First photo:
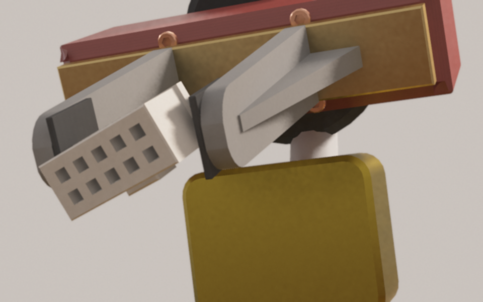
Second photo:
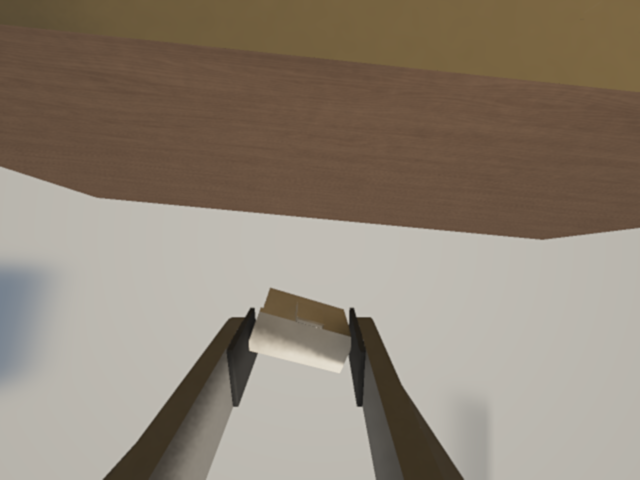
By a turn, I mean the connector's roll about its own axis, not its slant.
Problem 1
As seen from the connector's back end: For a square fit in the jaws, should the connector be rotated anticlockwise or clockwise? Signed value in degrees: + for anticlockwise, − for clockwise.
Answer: 20.3
